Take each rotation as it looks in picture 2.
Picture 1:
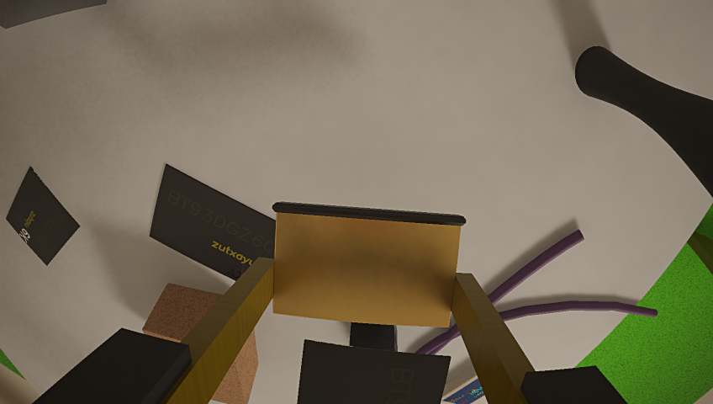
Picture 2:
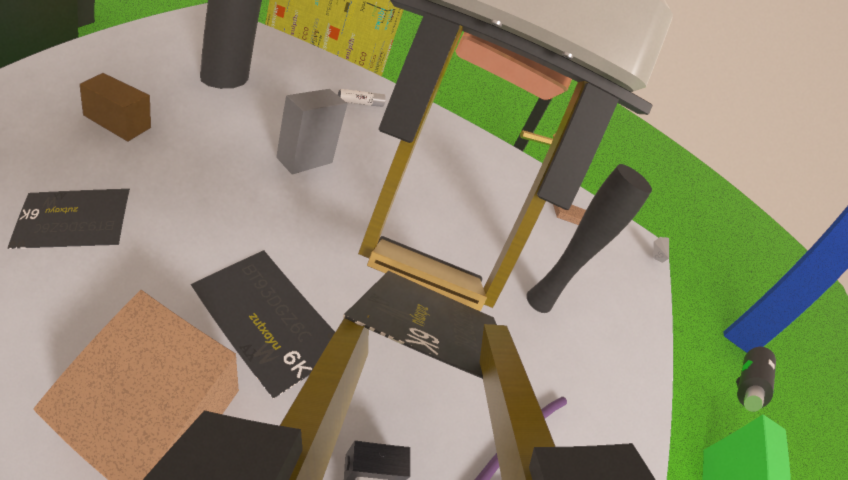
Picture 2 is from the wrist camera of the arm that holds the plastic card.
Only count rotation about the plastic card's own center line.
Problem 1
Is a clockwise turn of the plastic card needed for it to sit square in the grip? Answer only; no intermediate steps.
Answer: No

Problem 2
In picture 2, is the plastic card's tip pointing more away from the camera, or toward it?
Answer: Away
